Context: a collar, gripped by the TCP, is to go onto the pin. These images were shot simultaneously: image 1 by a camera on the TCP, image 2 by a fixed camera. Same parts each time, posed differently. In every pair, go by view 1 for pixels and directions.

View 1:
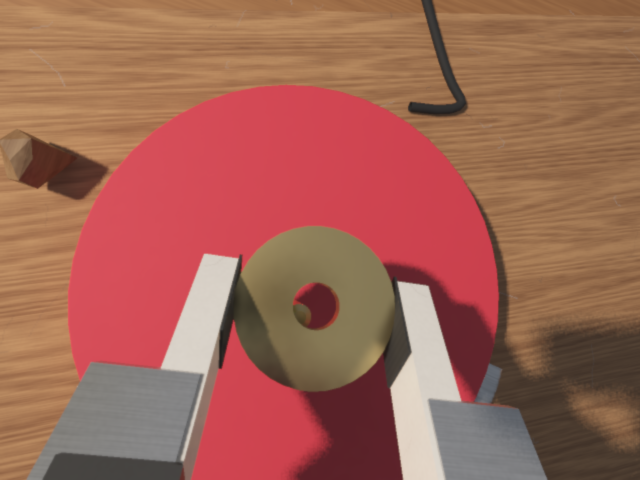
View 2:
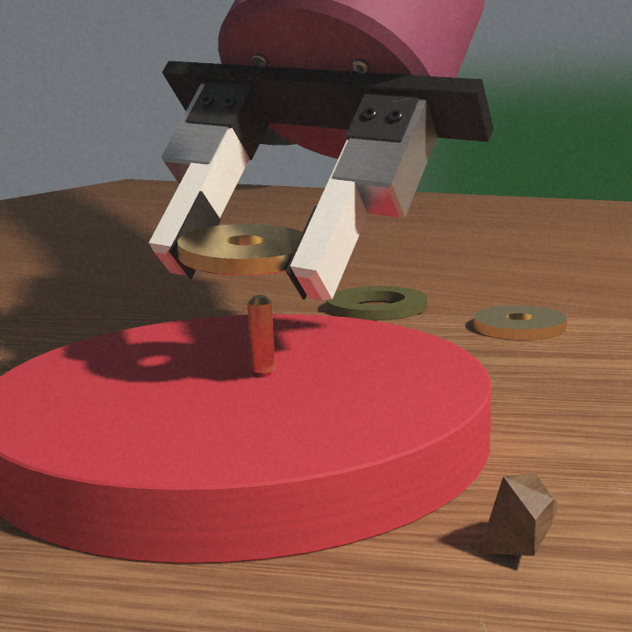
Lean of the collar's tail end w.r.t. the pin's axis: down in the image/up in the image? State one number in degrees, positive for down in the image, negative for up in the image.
-4
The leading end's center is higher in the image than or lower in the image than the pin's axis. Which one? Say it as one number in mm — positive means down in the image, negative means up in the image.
-4.4
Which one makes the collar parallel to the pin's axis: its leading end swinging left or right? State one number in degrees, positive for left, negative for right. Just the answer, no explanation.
+4

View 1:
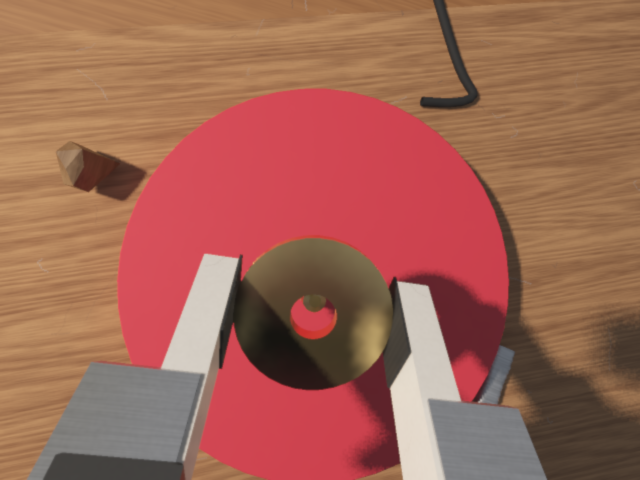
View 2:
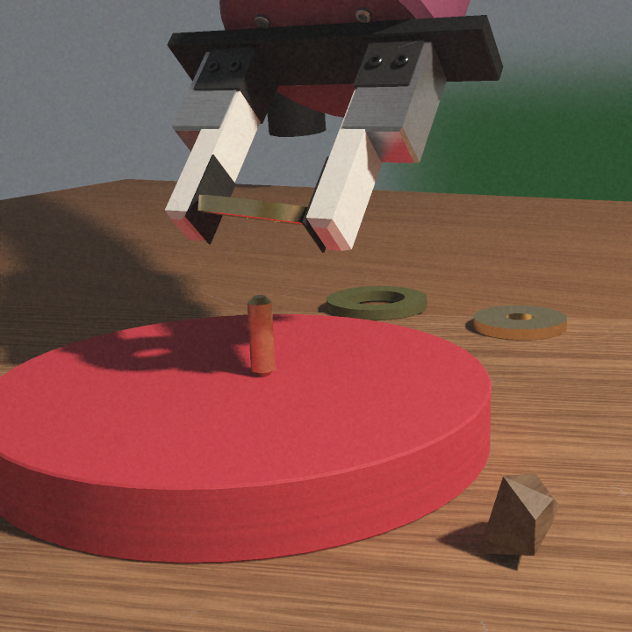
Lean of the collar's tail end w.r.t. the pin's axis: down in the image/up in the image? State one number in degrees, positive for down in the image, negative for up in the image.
+13
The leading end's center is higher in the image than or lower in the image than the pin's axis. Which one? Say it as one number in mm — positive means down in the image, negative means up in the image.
-0.3
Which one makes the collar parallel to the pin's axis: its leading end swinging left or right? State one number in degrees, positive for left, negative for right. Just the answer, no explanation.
+5
